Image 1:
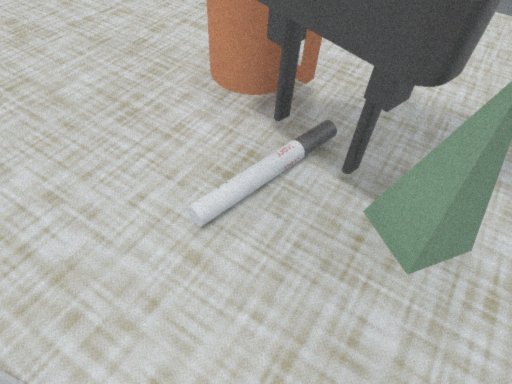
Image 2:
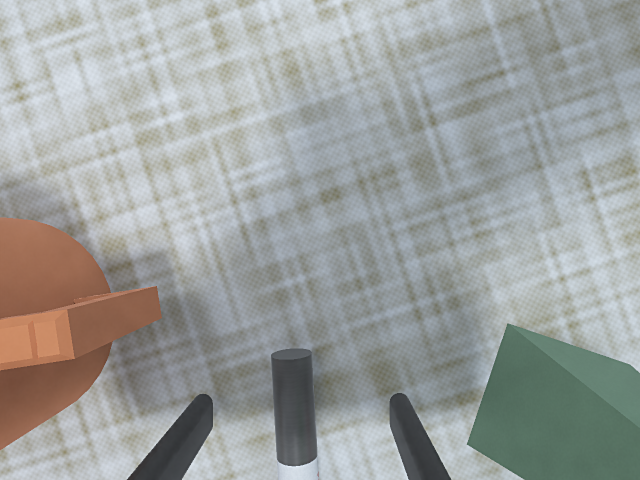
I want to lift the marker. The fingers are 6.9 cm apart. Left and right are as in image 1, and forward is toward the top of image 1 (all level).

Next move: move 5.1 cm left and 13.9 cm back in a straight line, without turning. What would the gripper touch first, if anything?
The marker
